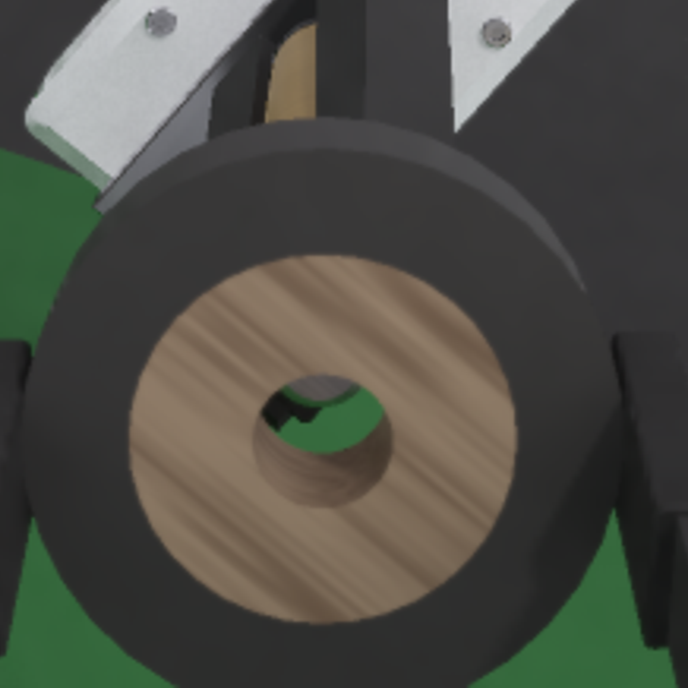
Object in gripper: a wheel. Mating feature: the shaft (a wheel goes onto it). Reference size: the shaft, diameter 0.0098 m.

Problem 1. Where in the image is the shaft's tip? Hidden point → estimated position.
(319, 364)
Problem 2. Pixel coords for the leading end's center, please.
(322, 390)
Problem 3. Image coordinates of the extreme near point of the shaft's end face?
(320, 328)
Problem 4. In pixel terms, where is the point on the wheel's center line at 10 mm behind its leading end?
(322, 433)
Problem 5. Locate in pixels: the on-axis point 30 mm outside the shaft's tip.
(314, 520)
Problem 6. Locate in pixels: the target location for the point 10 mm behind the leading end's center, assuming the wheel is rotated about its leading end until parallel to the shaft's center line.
(320, 437)
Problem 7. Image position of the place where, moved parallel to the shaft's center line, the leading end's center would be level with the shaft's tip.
(322, 384)
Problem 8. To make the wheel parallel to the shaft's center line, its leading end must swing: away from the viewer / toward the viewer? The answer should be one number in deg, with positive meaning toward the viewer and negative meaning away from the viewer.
2.2
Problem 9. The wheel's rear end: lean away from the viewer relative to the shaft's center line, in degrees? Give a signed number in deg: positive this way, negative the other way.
-2.2
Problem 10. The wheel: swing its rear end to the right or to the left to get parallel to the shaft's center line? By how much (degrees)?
Left, 0.9 deg
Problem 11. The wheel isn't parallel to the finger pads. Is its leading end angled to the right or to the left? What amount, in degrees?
0.0 deg
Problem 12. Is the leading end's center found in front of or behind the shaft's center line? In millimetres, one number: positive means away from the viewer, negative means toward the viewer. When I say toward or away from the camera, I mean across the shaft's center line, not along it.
2.0
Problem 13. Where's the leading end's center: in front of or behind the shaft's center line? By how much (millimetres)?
Behind, 2.0 mm
